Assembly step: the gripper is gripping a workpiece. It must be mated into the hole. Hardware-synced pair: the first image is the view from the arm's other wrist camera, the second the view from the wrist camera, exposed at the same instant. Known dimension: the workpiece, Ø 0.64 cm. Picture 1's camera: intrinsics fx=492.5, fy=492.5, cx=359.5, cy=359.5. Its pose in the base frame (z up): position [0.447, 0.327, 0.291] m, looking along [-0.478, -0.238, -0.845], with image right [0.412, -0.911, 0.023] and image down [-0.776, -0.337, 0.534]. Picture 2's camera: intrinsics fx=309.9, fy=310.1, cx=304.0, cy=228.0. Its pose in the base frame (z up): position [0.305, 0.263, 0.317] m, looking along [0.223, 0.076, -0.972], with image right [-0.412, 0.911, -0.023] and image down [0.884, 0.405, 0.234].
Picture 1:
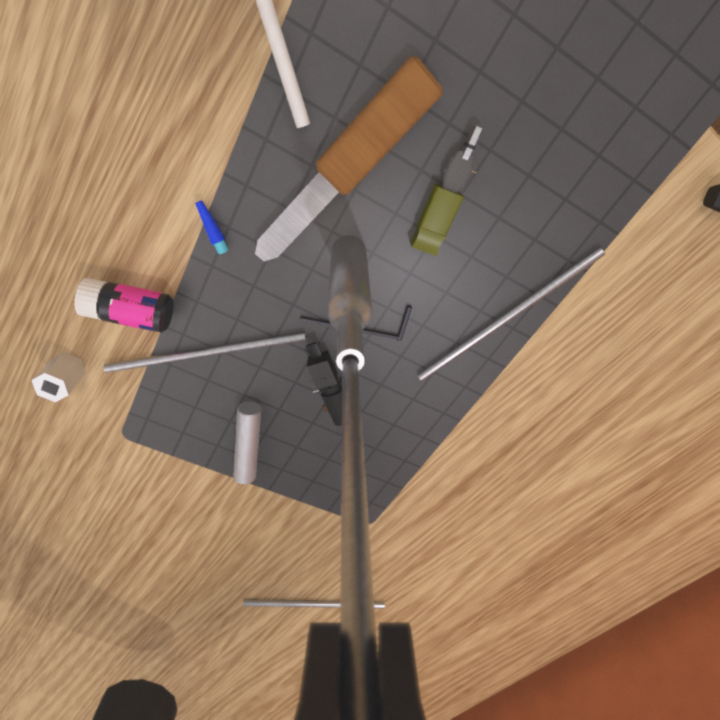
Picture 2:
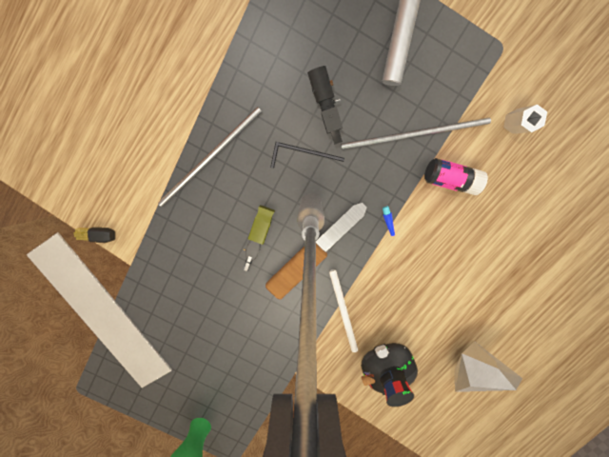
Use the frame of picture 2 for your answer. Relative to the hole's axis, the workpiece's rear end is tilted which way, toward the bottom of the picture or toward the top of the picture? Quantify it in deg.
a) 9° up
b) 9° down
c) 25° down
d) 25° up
b
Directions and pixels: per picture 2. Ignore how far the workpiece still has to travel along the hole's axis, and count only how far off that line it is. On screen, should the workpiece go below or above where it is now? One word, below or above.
below
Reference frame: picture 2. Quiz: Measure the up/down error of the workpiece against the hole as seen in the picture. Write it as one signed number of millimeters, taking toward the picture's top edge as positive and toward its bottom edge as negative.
+2 mm
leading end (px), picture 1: (350, 365)
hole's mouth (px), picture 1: (350, 361)
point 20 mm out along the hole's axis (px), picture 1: (350, 390)
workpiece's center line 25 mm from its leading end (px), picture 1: (351, 394)
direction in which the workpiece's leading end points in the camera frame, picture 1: [-0.03, -0.39, 0.92]
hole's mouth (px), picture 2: (310, 234)
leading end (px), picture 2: (310, 231)
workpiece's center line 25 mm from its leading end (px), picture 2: (310, 249)
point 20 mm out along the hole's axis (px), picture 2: (310, 242)
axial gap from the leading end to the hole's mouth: 1 mm
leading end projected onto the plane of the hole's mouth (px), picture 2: (310, 231)
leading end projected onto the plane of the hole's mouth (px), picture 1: (350, 365)
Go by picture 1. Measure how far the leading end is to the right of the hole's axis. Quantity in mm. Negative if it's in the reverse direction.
0
